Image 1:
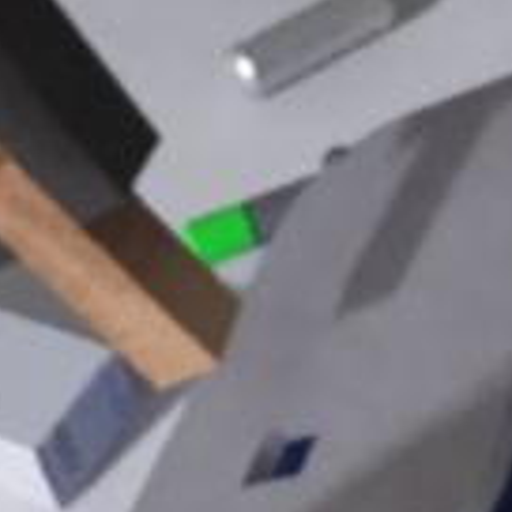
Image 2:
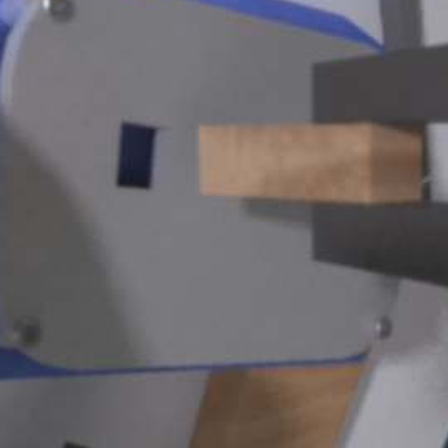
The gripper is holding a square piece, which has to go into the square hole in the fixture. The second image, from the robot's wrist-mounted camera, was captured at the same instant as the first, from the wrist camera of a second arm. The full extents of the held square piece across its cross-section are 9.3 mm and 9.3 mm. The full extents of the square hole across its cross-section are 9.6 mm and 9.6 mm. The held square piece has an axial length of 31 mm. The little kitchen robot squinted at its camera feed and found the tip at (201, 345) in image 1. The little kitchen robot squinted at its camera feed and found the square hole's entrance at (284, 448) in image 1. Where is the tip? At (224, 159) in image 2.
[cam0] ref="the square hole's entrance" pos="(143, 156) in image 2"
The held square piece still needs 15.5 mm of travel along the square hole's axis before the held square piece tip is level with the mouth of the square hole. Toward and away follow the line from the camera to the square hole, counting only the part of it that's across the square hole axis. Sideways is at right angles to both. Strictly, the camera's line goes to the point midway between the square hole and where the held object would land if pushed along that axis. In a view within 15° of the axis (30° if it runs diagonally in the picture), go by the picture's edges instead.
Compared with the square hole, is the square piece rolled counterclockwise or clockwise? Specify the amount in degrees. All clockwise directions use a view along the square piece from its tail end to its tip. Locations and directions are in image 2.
6 deg counterclockwise

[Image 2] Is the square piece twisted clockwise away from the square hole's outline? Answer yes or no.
No

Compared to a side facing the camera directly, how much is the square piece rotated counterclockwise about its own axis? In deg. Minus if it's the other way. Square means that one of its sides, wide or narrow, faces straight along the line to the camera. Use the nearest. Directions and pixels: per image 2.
2

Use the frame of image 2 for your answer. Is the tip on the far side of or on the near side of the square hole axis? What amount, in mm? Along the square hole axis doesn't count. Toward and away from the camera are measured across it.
1.8 mm to the far side

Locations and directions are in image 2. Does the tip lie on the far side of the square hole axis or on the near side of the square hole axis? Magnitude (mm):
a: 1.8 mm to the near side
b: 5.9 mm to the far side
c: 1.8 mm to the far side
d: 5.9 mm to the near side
c

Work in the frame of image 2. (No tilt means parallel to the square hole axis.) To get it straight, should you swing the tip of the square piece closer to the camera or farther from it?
closer

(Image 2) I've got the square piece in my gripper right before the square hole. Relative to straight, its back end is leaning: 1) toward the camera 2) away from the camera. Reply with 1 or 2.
1

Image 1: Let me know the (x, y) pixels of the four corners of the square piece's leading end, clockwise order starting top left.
(184, 328), (243, 302), (219, 365), (159, 389)

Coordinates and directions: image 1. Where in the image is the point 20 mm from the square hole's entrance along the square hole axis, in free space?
(168, 329)

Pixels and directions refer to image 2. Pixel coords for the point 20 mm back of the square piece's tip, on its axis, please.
(330, 161)

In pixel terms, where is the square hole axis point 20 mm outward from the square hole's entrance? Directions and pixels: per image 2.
(238, 159)

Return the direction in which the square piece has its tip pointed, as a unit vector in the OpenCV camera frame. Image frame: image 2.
[-0.65, -0.02, 0.76]

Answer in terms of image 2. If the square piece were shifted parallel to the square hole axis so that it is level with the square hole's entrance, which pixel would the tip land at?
(152, 157)

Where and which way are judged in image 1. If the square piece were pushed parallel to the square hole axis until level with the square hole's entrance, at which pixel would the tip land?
(289, 436)

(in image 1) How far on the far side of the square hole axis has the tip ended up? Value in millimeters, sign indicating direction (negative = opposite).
1.2

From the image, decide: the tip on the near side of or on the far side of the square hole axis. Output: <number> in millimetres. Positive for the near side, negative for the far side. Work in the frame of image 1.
-1.2
